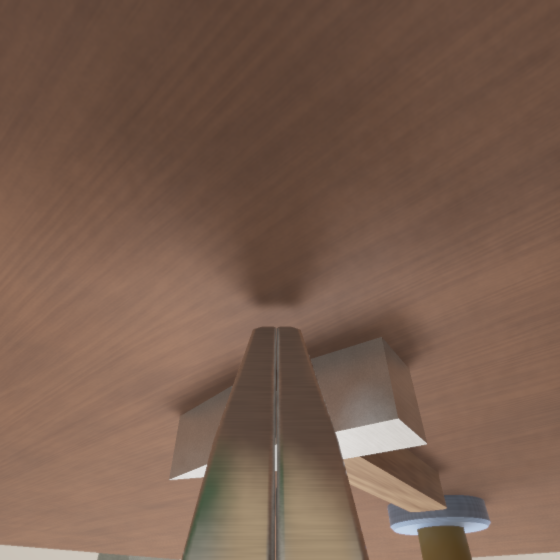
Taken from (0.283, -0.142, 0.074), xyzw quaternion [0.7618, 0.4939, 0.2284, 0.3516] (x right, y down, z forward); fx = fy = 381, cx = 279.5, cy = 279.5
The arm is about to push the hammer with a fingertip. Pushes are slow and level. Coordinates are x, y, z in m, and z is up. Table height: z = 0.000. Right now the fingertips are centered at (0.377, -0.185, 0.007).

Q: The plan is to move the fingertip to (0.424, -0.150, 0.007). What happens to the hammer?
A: It slides, and turns clockwise by about 20° (seen from above).
